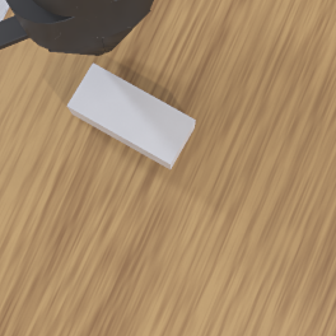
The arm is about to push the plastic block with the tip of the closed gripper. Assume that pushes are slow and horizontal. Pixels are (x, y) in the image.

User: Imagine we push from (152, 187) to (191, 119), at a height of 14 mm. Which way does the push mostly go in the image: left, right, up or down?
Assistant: up

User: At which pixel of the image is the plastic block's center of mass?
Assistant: (132, 117)

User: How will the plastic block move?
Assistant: It slides, and turns counterclockwise by about 45° (seen from above).
